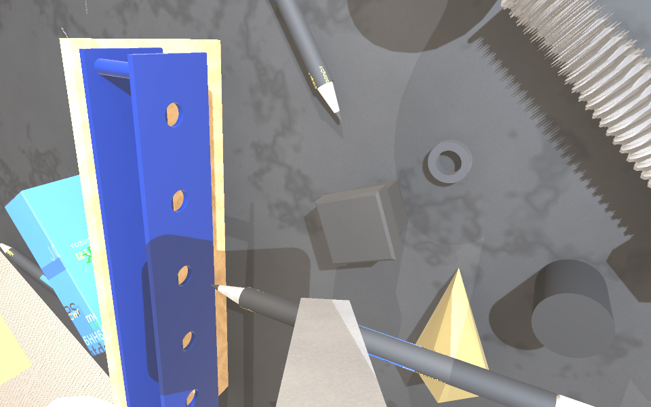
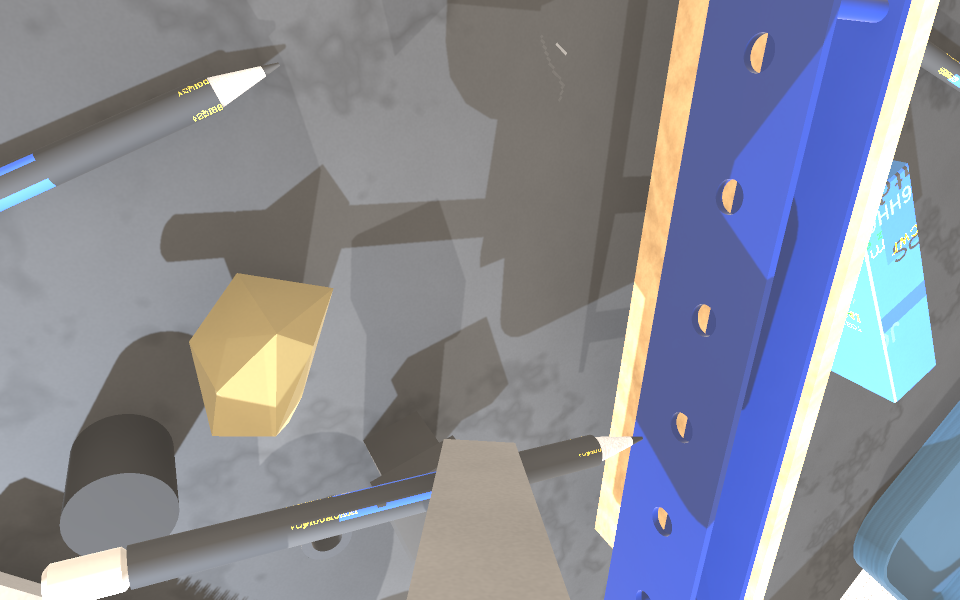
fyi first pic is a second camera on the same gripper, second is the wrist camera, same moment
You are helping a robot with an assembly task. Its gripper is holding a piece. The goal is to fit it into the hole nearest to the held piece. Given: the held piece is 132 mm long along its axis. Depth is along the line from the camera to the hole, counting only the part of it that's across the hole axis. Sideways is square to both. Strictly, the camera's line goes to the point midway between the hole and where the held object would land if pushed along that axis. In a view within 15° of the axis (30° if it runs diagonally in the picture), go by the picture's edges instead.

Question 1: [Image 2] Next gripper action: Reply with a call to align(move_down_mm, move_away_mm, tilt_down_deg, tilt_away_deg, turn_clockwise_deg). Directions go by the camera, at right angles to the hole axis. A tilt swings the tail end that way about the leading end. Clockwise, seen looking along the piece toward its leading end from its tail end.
align(-0.1, -0.2, 0, 0, 0)
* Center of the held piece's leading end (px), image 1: [211, 285]
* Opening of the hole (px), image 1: [184, 275]
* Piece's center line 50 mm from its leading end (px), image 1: [329, 327]
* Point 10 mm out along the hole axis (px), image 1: [204, 283]
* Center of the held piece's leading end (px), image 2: [642, 438]
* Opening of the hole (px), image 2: [681, 427]
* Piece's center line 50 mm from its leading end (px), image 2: [468, 481]
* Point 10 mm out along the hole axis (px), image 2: [652, 435]
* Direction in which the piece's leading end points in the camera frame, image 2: [0.90, -0.11, 0.42]
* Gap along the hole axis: 13.3 mm
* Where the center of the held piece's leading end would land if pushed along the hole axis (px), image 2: [681, 428]
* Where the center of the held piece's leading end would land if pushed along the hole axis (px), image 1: [184, 275]
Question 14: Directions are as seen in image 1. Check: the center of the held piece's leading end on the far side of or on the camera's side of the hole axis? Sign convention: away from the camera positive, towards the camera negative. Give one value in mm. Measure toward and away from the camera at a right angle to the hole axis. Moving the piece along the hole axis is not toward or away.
-0.1
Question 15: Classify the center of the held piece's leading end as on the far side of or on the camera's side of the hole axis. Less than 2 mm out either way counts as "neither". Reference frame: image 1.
neither
